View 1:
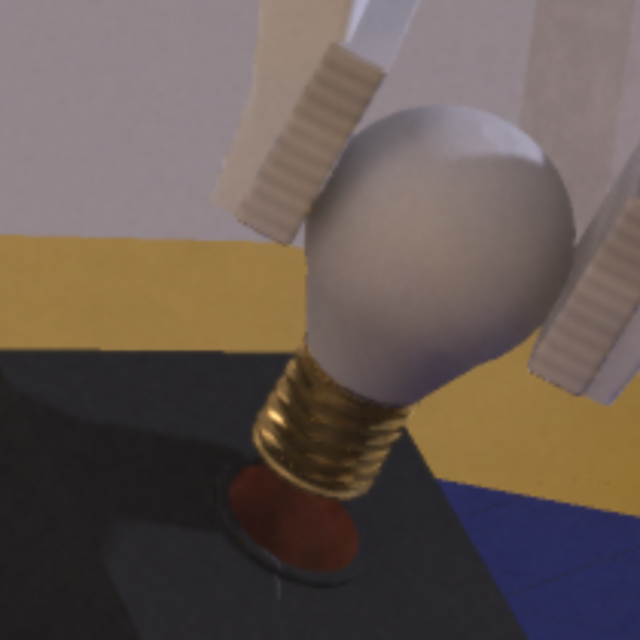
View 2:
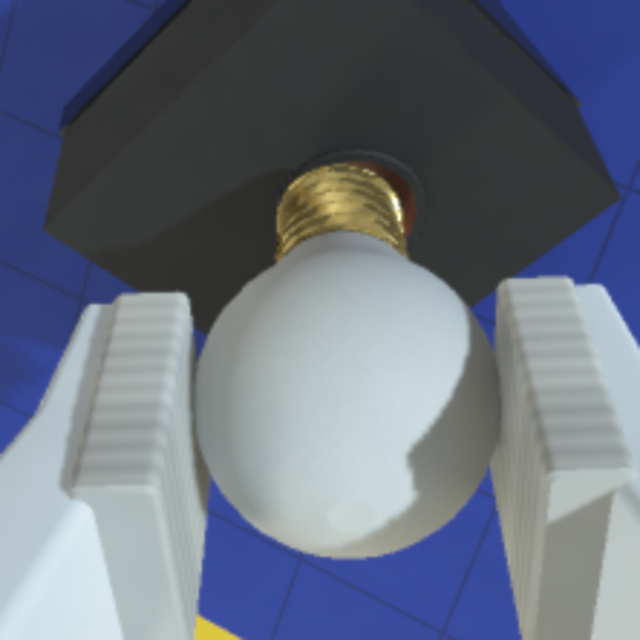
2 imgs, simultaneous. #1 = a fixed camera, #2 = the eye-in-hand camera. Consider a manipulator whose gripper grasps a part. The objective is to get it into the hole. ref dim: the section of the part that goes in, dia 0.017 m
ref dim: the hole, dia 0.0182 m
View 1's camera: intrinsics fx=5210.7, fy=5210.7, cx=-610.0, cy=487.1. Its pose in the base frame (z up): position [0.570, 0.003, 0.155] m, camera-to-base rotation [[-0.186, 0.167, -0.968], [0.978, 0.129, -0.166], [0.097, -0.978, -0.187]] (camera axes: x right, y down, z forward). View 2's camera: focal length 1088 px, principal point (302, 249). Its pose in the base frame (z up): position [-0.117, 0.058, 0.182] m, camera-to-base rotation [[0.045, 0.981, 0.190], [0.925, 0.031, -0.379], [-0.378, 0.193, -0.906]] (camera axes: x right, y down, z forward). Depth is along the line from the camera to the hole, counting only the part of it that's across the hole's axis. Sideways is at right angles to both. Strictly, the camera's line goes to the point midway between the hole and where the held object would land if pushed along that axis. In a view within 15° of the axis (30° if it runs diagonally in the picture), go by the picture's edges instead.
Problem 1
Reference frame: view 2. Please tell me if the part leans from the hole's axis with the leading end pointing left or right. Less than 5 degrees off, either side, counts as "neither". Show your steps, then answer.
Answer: Leading end at (339, 214)
50 mm back along its center line: (350, 491)
If it were straight, that would be at (379, 514)
The difference has a component of 24.8 px left
At about 10.21 px/mm, that's 24.8 / 10.21 = 2.4 mm
Its tail end leans asin(2.4 / 50) = 3° that way, so its leading end points right
Final answer: neither

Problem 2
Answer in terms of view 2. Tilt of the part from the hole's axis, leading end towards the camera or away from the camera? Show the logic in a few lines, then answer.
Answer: If it were straight, the part would be seen about 37° from end-on
It's seen about 33° from end-on
Its tail end leans 37 - 33 = 4° towards the camera, so its leading end points away from the camera
Final answer: Away

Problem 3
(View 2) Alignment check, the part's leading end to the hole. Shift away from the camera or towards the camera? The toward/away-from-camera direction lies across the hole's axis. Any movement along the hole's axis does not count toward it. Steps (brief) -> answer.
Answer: View 2: leading end at (339, 214), hole at (352, 214)
View 1: leading end at (309, 458), hole at (294, 518)
Let g be the gap along the axis, d the offset away from view 2's camera, and s the offset to the right in view 2
s ≈ -1.8 mm
In view 2 it looks -0.3 mm out along the axis: 0.6 g + 0.8 d + 0.01 s = -0.3
In view 1 it looks 7.3 mm out along the axis: 0.8 g - 0.58 d + 0.12 s = 7.3
Solving: g = 5.9 mm, d = -4.8 mm
Final answer: Away

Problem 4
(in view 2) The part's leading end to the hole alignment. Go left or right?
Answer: Right
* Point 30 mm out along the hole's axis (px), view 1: (406, 357)
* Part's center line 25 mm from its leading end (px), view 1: (396, 310)
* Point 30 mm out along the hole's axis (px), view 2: (374, 363)
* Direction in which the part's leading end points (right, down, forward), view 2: [0.01, -0.57, 0.82]
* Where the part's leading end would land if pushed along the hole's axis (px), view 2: (335, 189)
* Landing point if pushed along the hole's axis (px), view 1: (287, 489)

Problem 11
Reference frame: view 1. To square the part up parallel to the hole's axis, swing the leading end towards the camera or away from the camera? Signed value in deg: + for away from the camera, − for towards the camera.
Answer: 4

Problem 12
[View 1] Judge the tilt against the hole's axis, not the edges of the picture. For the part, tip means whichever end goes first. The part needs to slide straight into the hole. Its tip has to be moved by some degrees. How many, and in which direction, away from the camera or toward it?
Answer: 4 degrees, away from the camera.
